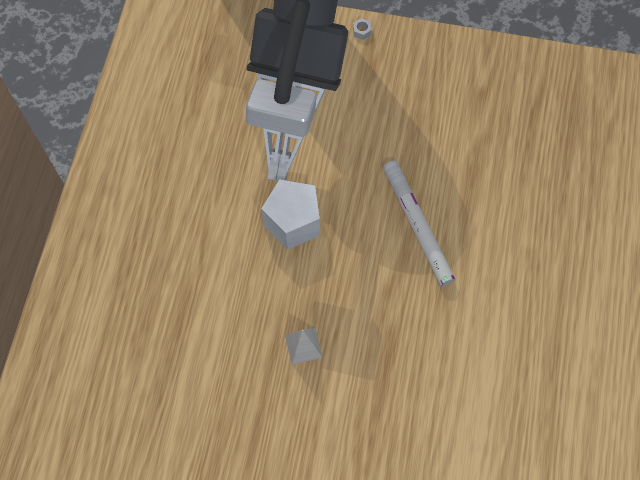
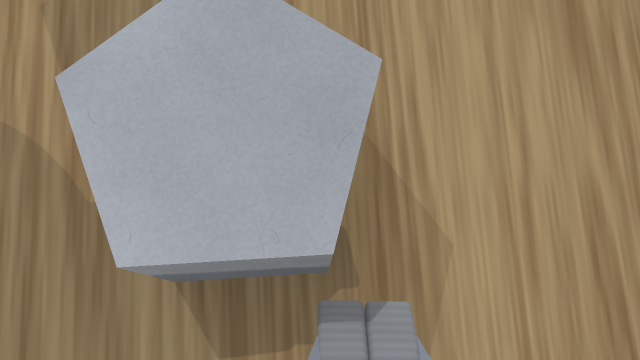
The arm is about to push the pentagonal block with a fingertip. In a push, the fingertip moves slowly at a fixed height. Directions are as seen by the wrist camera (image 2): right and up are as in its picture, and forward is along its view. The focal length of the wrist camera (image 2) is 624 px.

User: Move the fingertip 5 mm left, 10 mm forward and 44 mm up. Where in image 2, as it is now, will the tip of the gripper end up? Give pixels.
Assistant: [336, 108]

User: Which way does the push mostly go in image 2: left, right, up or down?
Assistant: up

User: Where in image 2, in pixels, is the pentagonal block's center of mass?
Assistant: [236, 151]

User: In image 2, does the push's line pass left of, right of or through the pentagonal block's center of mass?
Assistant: Right of it

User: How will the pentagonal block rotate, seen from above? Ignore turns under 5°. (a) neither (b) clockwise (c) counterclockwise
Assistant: c
